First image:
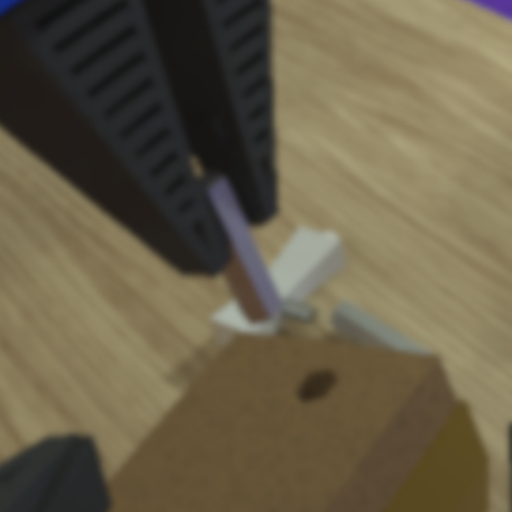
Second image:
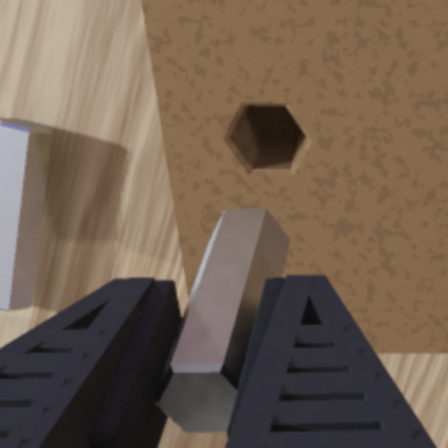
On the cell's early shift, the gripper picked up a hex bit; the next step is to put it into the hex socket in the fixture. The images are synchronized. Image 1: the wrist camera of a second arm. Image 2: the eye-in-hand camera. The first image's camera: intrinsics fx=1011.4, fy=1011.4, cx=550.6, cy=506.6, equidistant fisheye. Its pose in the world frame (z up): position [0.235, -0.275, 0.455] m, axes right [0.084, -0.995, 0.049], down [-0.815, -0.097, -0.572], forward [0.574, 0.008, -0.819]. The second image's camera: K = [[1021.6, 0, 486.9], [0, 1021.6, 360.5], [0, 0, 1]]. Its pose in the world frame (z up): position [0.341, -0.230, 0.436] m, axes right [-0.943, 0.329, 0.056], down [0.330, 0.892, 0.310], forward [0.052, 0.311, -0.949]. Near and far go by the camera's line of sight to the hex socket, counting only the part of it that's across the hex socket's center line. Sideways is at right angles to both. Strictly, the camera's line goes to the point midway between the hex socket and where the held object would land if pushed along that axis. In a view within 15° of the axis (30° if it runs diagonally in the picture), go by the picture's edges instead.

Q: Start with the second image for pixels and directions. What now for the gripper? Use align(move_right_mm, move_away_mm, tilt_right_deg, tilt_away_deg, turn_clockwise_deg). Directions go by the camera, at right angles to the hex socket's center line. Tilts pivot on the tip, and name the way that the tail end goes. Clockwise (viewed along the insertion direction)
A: align(-1.4, -3.5, 0, 0, 2)
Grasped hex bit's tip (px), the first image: (264, 312)
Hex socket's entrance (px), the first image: (314, 385)
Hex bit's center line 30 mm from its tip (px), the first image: (200, 183)
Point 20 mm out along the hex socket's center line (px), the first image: (275, 307)
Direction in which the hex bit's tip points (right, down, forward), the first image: [0.22, 0.66, 0.72]
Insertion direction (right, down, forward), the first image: [0.22, 0.66, 0.72]
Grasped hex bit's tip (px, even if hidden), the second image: (250, 237)
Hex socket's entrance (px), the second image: (267, 139)
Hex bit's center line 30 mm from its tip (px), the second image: (203, 401)
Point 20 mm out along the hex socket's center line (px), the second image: (244, 214)
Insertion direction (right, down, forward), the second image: [-0.05, -0.58, 0.81]
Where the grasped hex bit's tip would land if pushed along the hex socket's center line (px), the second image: (271, 167)
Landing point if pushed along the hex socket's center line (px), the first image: (300, 383)
